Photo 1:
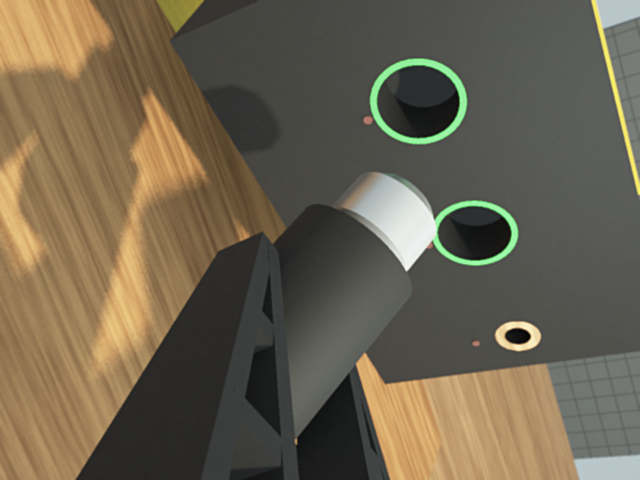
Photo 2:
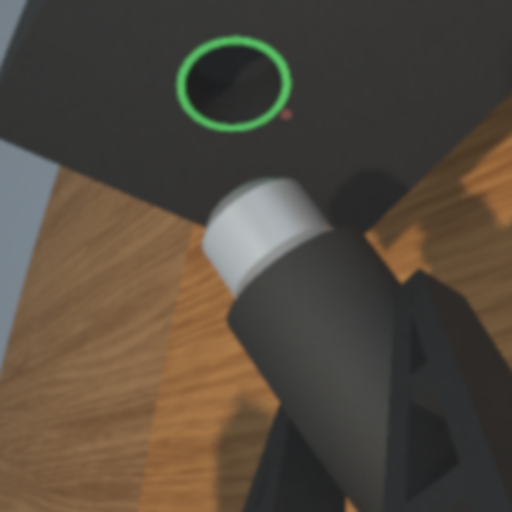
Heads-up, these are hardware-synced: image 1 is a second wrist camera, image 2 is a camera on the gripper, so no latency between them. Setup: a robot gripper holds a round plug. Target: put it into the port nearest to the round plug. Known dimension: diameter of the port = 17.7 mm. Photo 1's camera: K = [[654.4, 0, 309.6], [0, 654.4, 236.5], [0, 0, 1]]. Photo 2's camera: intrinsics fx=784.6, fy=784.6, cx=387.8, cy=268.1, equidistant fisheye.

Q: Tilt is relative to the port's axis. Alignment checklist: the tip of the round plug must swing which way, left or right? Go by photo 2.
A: right
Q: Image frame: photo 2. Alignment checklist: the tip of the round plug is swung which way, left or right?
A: left
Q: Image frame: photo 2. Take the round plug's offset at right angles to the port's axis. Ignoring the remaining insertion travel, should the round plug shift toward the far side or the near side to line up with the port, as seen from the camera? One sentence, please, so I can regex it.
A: It should shift toward the far side.
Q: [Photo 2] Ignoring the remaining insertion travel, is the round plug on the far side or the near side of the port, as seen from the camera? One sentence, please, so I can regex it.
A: It is on the near side.
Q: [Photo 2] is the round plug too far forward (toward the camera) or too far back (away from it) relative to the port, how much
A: too far forward, 1 mm
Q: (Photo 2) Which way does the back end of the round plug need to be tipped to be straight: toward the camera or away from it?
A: The back end needs to be tipped toward the camera.
